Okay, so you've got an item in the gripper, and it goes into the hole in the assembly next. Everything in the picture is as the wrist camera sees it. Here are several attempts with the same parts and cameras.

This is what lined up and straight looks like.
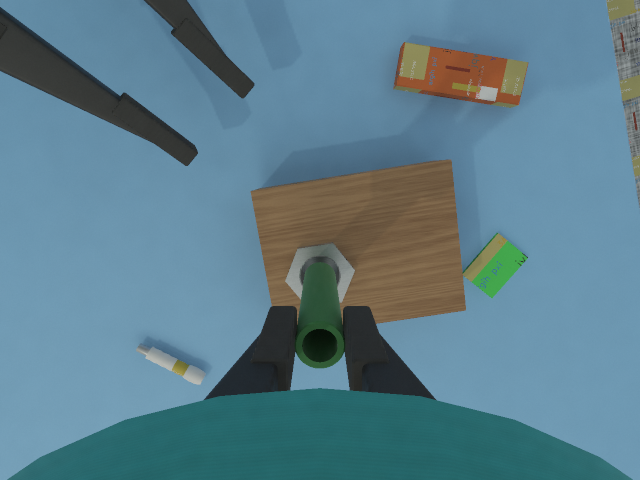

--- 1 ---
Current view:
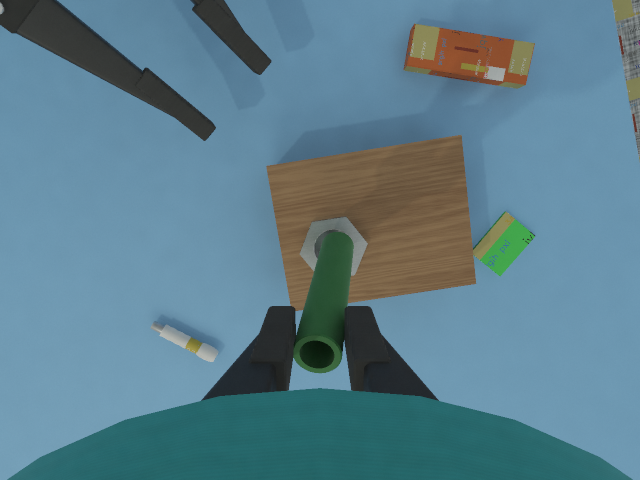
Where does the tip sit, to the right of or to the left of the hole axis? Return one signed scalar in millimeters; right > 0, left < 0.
1.6

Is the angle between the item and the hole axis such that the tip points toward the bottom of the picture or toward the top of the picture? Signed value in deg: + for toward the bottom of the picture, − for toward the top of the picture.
-15

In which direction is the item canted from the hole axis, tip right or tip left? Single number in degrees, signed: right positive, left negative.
7

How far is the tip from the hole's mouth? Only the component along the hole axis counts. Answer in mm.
Can't tell exactly when looking along the axis: roughly 0 to 18 mm. A look from the side would help.

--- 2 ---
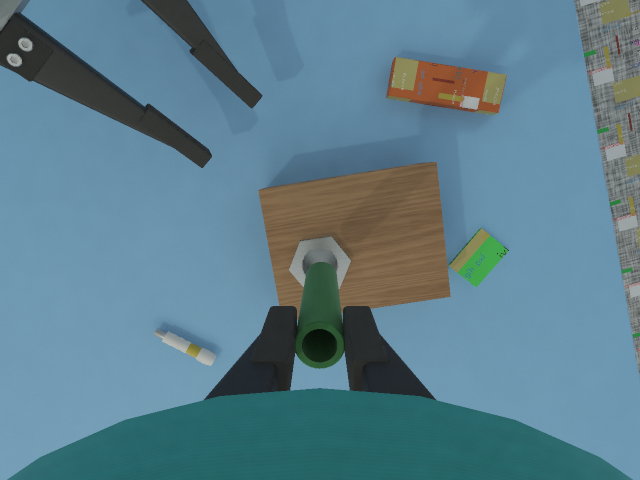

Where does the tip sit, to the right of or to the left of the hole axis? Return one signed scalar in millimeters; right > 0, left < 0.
0.9

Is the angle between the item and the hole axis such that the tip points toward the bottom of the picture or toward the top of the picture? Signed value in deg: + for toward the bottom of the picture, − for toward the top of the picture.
0

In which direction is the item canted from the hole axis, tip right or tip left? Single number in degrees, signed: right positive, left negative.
0

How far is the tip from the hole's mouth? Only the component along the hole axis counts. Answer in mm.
Can't tell exactly when looking along the axis: roughly 10 to 34 mm. A look from the side would help.
